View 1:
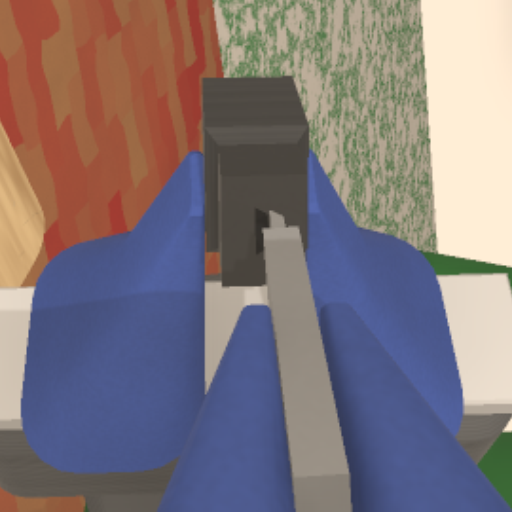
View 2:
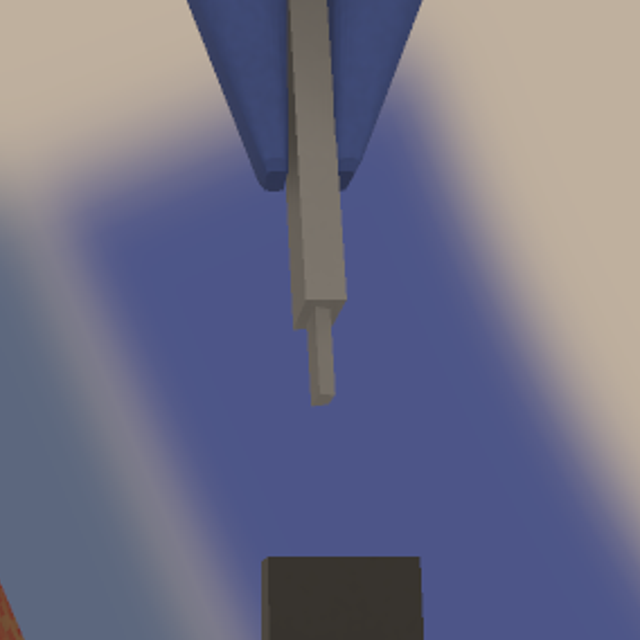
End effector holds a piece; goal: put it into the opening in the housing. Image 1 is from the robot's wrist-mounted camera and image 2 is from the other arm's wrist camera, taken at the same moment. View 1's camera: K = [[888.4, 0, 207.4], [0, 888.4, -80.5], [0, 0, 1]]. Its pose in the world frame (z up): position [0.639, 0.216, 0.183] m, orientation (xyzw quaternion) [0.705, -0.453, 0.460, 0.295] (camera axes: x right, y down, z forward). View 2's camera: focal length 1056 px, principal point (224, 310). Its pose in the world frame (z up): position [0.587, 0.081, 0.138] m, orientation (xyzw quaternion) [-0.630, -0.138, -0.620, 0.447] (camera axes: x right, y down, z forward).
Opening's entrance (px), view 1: (263, 231)
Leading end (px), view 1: (277, 231)
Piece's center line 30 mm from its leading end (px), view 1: (315, 476)
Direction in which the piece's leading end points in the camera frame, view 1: [0.00, -0.14, 0.99]
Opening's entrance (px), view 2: (333, 559)
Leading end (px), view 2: (323, 400)
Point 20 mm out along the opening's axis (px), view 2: (326, 270)
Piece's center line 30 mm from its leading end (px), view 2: (303, 49)
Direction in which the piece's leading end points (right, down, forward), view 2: [0.03, 0.95, -0.30]
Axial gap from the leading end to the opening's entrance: 11.8 mm
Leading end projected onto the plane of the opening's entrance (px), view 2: (327, 561)
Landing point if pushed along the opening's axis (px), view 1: (266, 172)

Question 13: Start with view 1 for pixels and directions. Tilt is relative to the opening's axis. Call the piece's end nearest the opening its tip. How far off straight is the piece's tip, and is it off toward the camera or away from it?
3°, away from the camera

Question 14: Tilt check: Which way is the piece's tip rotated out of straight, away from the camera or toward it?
The tip is rotated 3° away from the camera.

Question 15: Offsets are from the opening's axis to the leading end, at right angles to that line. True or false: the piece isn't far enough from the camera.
True

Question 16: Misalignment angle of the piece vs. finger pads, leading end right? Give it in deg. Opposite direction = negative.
2

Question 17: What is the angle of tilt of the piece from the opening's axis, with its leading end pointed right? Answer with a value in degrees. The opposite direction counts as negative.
1

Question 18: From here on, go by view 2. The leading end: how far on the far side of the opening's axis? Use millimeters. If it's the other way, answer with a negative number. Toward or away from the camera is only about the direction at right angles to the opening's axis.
6.8

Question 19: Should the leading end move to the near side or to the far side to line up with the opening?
Near side
